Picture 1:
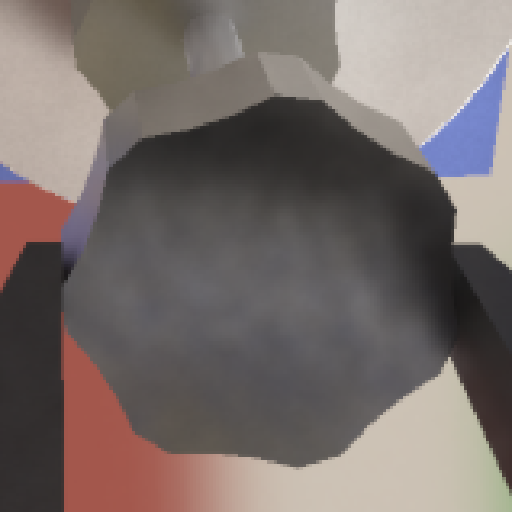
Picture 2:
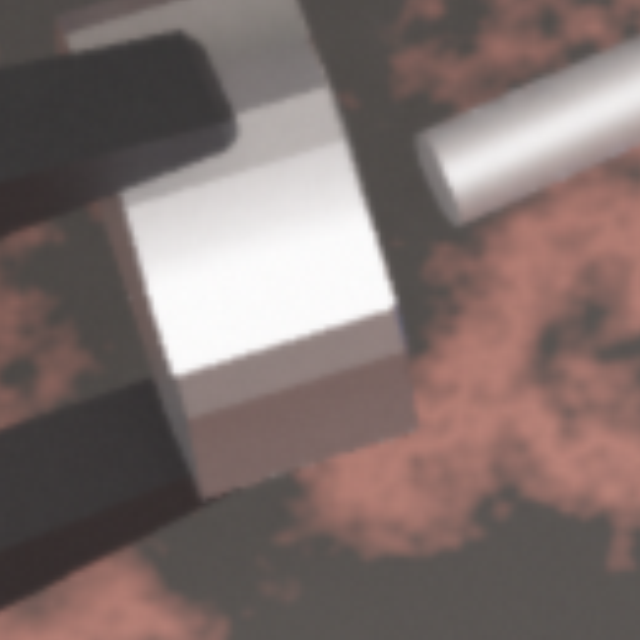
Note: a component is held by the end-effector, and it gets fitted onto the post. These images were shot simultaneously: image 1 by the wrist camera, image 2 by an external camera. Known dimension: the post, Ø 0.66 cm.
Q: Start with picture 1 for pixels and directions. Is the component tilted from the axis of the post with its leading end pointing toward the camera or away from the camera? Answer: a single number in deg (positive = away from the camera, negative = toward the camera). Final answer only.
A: 9
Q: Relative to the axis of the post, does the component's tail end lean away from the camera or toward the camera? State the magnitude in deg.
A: 9 deg toward
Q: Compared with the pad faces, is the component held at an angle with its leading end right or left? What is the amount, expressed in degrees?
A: 0 deg
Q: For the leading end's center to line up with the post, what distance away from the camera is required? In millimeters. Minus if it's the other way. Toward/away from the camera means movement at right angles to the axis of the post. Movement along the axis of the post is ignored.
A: 4.7
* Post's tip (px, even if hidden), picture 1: (263, 242)
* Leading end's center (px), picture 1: (245, 230)
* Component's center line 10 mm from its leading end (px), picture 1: (258, 271)
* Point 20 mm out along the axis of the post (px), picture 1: (294, 361)
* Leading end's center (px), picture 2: (343, 187)
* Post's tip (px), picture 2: (437, 179)
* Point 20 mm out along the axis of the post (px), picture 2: (156, 304)
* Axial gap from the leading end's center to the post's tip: 5.0 mm
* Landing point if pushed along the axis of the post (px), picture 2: (413, 156)
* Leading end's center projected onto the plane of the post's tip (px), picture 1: (239, 203)
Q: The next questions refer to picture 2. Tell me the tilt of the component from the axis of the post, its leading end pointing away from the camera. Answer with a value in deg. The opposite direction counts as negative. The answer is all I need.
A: -6
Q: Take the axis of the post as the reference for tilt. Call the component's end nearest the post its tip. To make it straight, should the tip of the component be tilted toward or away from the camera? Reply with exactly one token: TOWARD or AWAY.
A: AWAY
